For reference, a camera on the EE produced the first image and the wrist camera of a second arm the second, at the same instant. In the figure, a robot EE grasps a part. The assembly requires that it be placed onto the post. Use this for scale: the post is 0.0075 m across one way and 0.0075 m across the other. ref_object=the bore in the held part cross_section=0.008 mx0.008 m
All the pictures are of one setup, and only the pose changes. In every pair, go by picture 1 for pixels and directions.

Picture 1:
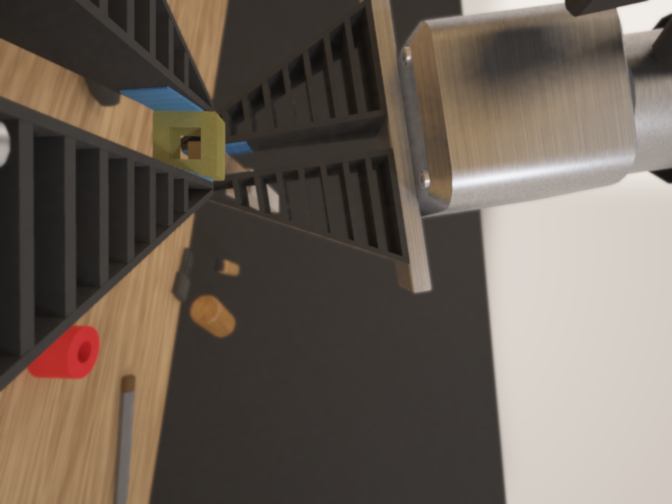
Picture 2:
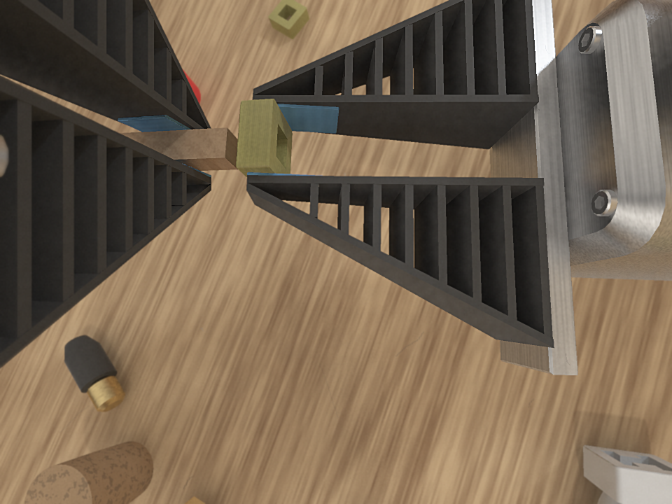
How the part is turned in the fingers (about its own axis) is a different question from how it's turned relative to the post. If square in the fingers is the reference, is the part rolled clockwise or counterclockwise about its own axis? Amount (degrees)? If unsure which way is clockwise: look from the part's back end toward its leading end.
0 deg

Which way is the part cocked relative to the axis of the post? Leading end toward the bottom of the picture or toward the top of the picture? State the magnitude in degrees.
0 deg

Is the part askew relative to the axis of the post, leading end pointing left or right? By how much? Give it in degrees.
0 deg

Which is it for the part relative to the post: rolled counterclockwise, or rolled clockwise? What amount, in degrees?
0 deg

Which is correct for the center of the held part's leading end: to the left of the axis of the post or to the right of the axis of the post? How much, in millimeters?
0 mm

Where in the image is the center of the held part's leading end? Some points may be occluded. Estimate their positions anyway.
[195, 150]

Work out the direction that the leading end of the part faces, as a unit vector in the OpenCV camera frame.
[-0.03, -0.02, 1.00]

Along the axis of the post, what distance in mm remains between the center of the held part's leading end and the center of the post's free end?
5 mm

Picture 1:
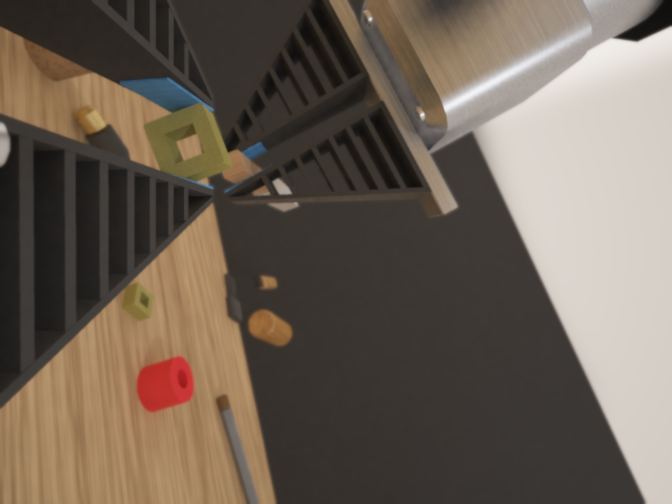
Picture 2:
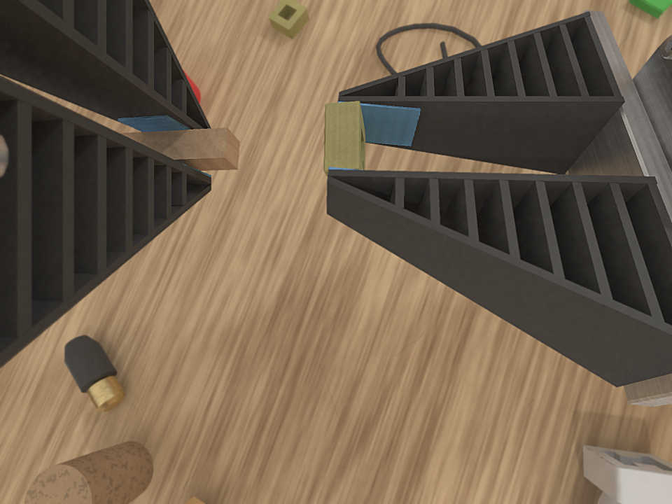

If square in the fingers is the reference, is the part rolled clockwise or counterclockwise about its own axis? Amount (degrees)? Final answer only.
21 deg counterclockwise

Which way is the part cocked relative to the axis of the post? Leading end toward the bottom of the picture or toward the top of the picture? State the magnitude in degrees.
0 deg

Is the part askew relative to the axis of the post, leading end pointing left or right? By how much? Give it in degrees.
0 deg

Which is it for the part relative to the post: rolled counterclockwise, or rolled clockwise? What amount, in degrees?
1 deg counterclockwise

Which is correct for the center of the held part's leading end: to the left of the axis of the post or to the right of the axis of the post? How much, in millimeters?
3 mm left

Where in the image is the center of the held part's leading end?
[195, 150]

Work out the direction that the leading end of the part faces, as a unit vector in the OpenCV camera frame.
[0.01, -0.04, 1.00]

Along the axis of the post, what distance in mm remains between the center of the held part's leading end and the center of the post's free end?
24 mm

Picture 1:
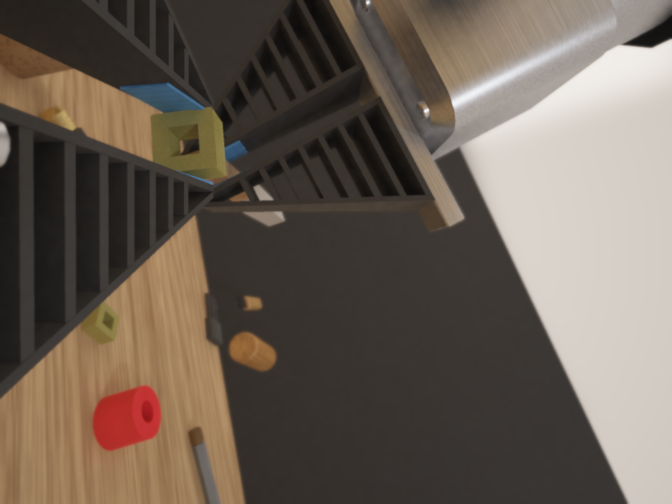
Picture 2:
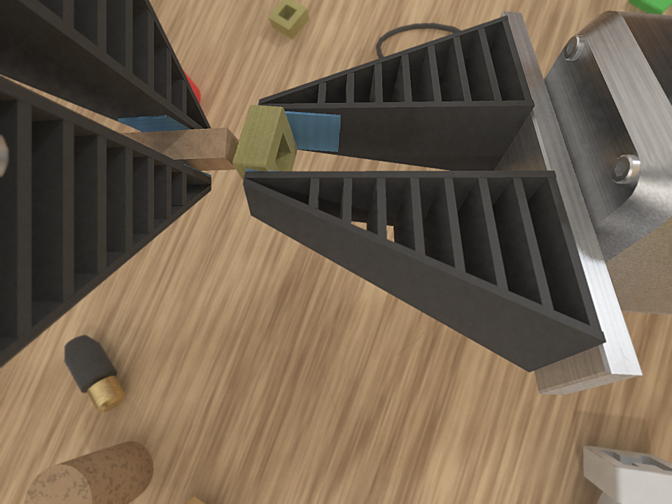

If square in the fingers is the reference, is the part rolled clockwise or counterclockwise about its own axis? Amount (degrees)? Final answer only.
8 deg counterclockwise

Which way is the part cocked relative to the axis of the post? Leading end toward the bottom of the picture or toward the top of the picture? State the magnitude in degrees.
7 deg down

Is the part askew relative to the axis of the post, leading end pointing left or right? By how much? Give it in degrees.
2 deg right

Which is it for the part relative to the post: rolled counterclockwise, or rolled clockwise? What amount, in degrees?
12 deg clockwise

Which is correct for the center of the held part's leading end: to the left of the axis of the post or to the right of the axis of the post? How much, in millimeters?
0 mm

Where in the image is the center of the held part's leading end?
[195, 152]

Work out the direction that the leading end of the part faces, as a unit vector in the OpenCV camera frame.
[0.03, 0.14, 0.99]

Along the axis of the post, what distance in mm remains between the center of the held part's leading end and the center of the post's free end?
5 mm
